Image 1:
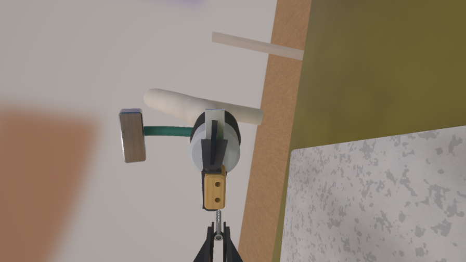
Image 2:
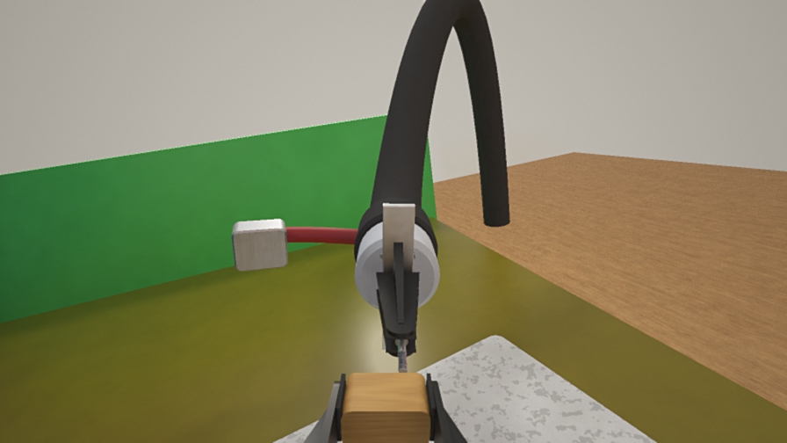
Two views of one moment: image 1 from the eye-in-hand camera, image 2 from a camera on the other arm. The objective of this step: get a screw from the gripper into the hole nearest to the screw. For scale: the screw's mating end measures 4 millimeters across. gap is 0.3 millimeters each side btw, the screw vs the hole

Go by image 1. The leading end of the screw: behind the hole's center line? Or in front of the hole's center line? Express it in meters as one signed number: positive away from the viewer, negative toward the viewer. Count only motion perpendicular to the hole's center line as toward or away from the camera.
0.0017
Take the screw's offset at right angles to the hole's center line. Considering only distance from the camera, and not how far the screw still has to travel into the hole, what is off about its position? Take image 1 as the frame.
It is too far from the camera
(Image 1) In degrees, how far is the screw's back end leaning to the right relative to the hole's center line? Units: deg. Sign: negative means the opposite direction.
1
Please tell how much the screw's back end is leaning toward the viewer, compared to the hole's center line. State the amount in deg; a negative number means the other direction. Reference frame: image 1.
0
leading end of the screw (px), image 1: (218, 211)
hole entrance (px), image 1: (217, 200)
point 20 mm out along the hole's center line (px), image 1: (217, 217)
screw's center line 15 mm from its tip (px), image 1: (218, 226)
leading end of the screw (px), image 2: (403, 372)
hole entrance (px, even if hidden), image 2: (399, 391)
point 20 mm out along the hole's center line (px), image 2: (398, 358)
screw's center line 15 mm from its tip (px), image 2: (402, 350)
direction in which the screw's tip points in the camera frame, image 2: [0.01, 0.29, -0.96]
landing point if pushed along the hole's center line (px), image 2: (404, 392)
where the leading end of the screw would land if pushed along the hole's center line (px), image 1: (218, 202)
